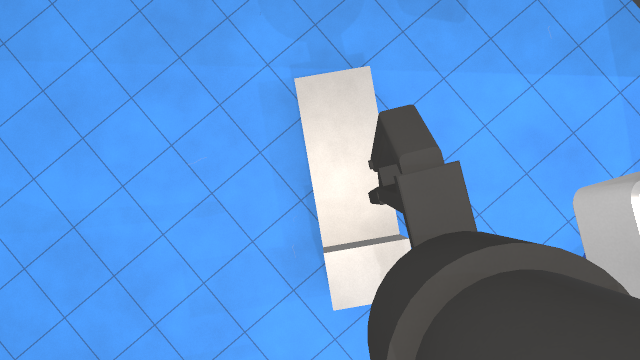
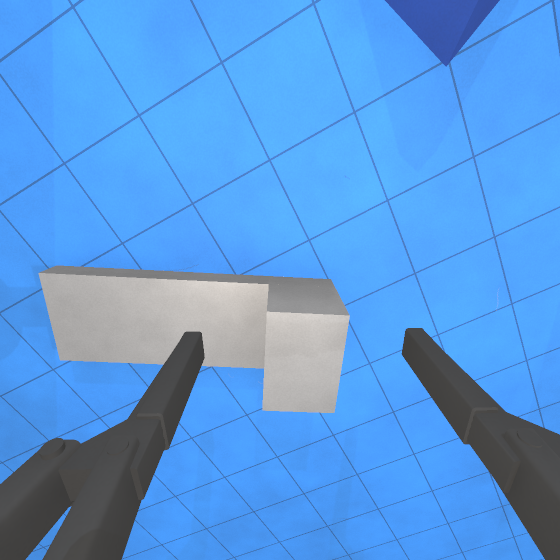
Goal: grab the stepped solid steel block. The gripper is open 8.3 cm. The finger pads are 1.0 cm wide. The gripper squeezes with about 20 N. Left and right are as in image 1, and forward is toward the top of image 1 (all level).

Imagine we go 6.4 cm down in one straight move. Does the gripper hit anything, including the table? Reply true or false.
true
